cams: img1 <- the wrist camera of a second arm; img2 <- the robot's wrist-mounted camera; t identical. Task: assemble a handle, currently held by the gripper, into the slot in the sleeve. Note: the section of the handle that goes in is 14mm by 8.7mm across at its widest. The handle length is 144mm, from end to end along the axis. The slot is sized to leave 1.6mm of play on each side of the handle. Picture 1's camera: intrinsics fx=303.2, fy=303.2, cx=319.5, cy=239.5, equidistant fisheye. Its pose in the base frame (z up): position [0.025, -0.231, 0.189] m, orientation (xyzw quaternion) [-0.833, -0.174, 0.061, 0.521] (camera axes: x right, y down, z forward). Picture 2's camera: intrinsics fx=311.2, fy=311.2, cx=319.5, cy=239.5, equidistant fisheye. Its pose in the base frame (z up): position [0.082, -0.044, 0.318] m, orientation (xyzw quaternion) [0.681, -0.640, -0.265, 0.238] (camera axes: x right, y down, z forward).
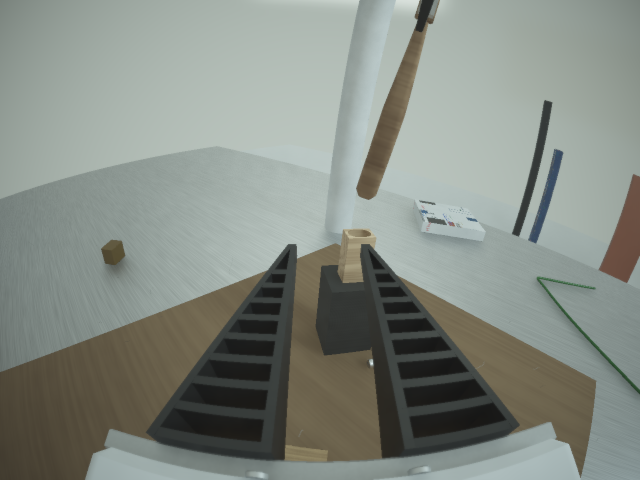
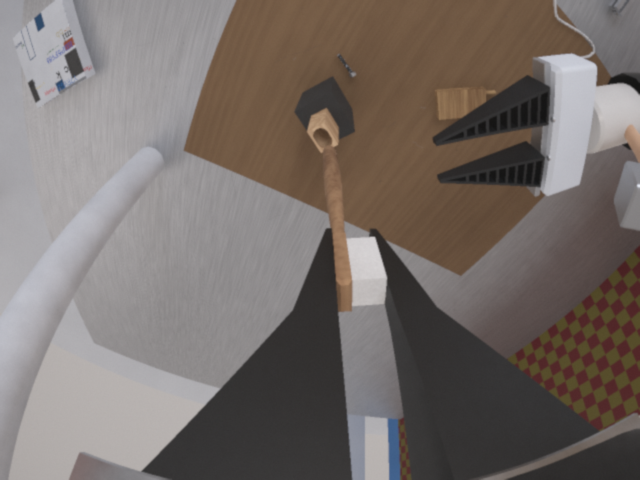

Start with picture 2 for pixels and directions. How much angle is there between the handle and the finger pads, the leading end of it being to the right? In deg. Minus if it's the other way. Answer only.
0
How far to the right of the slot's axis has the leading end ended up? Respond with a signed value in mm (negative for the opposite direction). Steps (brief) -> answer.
Leading end at (329, 154), slot at (322, 138)
Gap along the axis ≈ 29.1 mm
Pushed straight in, it lands at (330, 137)
Its miss has a component of 7.8 px to the right
Scale that way ≈ 1.33 px/mm
Offset = 7.8 / 1.33 = 5.9 mm
=> 5.9
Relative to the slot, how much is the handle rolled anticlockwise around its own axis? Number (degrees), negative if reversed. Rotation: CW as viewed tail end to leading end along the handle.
-27
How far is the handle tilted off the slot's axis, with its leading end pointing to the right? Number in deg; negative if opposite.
-2
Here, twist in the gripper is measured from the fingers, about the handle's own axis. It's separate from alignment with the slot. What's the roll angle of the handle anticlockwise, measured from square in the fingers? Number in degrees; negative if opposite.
4
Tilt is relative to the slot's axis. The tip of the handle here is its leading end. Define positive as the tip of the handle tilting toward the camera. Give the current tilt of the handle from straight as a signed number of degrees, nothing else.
-12
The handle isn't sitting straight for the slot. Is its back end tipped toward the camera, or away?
Toward
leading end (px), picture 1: (364, 197)
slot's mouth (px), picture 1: (359, 233)
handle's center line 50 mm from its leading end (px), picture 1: (389, 125)
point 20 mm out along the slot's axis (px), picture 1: (363, 207)
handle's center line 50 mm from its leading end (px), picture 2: (332, 178)
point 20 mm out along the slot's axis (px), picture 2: (321, 149)
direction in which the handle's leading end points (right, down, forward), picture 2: [0.00, -0.50, 0.86]
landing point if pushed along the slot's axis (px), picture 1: (358, 236)
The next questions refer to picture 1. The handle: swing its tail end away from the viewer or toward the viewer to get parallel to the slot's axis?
away
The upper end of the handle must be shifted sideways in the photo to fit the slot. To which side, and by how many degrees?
Left, 11°
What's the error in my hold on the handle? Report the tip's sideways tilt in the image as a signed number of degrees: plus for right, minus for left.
-11°
